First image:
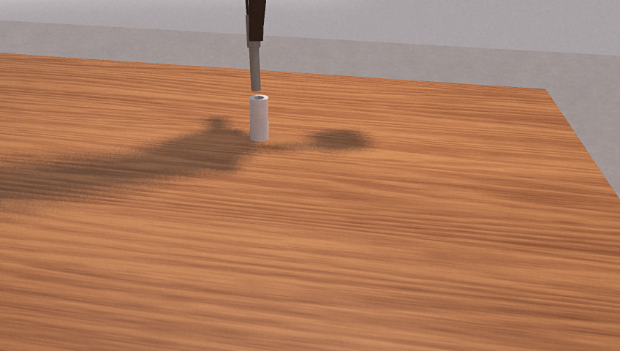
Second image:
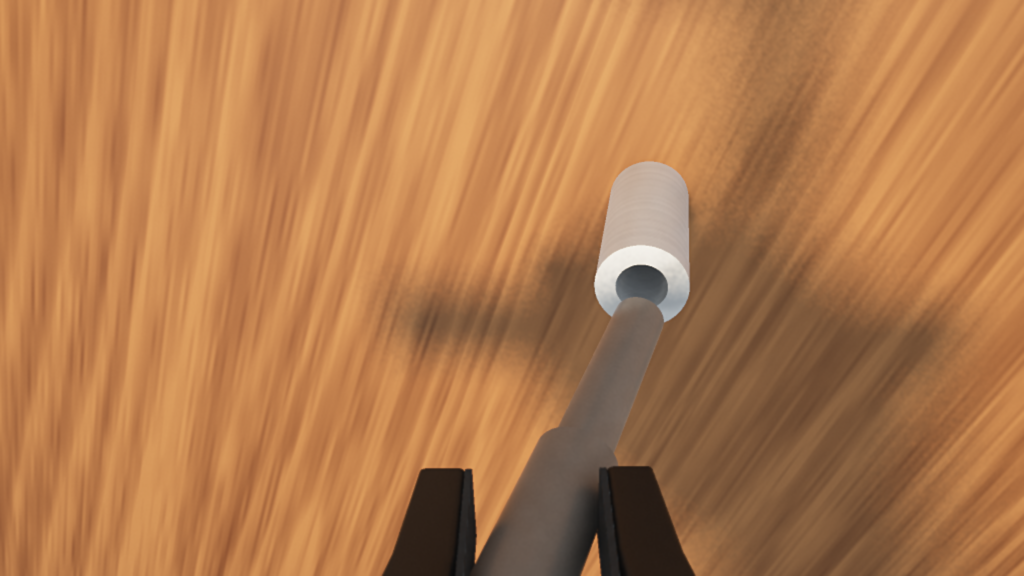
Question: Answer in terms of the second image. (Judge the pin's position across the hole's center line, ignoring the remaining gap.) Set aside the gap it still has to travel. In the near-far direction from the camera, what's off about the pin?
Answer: It's too far from the camera.

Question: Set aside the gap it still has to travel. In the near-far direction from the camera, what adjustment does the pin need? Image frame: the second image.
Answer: Move it nearer the camera.

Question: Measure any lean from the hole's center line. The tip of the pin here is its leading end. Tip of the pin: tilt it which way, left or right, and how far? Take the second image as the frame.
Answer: 11° to the left
